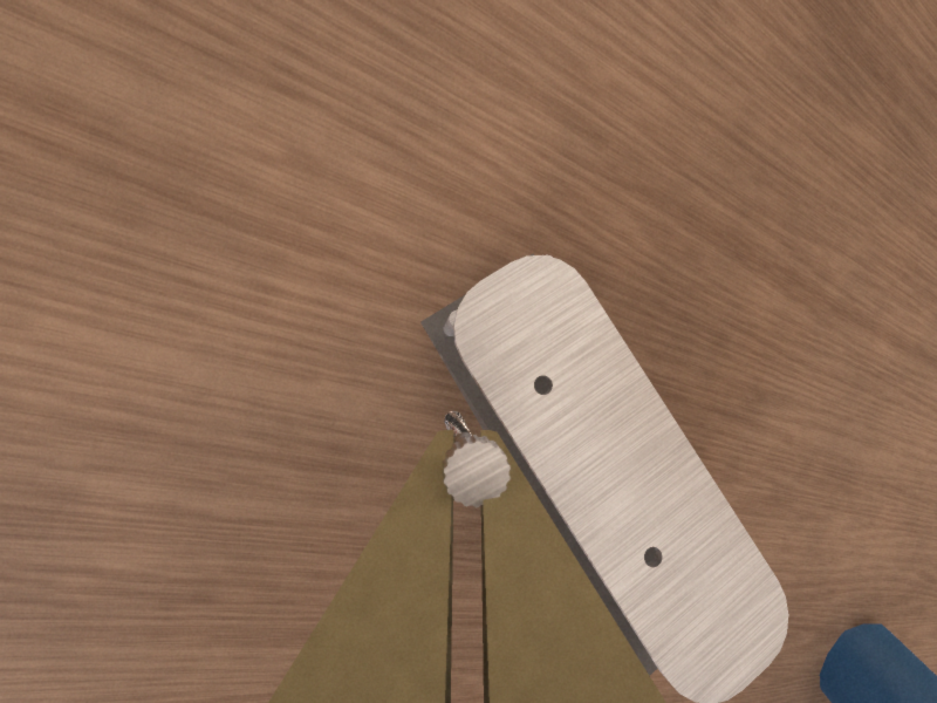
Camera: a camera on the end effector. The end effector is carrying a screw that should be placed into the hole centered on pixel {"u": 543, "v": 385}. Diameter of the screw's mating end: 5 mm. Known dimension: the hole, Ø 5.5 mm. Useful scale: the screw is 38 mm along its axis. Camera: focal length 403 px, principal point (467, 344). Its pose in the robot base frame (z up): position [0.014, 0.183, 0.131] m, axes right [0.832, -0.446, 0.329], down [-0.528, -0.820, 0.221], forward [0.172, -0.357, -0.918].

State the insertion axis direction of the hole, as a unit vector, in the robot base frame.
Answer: [0.00, -0.38, -0.93]
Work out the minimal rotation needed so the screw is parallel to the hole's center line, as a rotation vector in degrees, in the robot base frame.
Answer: [-9, 4, -2]
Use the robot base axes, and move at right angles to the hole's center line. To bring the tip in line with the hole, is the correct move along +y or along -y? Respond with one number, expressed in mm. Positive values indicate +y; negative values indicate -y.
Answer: -5.7
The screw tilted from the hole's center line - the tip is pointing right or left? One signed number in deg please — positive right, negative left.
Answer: -1
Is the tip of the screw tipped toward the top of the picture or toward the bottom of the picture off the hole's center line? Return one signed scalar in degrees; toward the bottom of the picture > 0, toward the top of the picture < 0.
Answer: -10
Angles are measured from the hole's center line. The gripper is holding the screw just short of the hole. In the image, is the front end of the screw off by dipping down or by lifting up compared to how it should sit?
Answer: up
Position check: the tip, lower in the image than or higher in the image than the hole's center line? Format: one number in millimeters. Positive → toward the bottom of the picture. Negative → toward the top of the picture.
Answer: +9.2
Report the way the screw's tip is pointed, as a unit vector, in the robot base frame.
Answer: [0.08, -0.23, -0.97]
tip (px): (453, 419)
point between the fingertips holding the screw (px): (467, 435)
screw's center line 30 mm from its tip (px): (470, 457)
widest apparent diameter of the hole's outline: 20 px
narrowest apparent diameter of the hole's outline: 19 px
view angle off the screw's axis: 16°
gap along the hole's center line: 0.5 mm
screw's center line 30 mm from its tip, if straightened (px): (468, 431)
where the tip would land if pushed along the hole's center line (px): (452, 419)
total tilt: 10°
